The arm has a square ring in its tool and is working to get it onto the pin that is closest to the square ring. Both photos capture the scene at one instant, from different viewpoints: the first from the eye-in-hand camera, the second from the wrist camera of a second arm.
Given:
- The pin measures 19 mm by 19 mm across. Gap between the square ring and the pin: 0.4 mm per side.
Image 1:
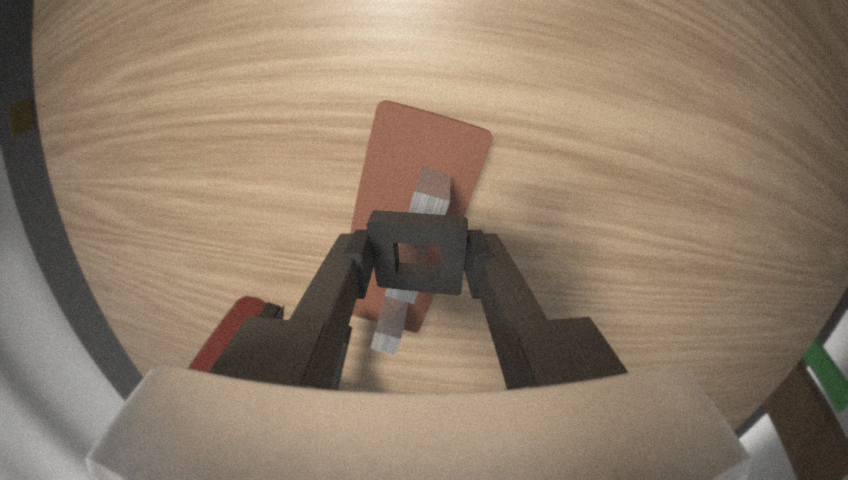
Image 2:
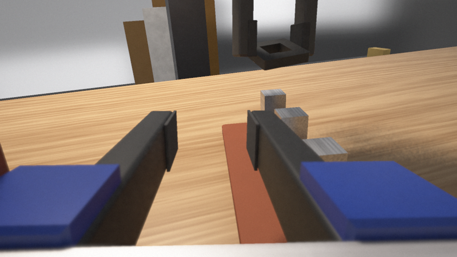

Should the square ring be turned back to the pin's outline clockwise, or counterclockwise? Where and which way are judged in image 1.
clockwise
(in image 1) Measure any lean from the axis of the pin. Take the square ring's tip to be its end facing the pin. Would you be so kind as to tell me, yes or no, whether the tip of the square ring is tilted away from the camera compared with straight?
No
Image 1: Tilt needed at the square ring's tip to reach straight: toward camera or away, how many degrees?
Away, 13°
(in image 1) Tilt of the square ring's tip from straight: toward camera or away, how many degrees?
Toward, 13°
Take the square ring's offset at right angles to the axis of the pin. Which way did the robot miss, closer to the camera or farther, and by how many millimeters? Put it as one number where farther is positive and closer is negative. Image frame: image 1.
+4.0 mm
